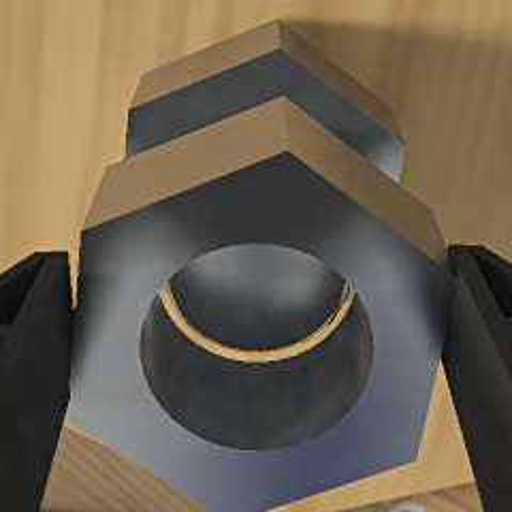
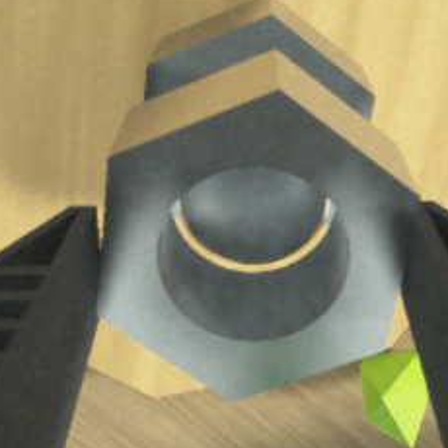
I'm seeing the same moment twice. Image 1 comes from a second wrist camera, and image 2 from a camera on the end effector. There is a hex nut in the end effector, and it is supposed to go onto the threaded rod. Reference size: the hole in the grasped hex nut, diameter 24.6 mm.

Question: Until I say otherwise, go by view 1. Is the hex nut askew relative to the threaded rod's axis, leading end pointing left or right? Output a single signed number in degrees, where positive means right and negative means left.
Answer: 0
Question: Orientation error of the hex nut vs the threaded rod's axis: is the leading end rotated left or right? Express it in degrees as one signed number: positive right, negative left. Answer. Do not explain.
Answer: 0
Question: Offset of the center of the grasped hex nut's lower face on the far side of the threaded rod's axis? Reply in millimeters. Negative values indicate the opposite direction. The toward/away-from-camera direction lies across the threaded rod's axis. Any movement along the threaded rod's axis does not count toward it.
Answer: 0
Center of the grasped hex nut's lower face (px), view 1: (257, 273)
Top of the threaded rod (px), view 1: (257, 272)
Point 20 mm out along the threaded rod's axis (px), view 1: (256, 349)
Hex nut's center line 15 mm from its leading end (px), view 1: (256, 328)
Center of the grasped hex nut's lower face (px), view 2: (253, 197)
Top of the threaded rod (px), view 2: (253, 197)
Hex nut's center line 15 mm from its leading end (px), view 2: (253, 240)
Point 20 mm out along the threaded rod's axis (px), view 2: (253, 256)
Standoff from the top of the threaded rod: 0 mm
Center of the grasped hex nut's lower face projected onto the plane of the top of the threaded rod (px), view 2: (253, 197)
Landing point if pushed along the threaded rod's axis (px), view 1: (257, 272)
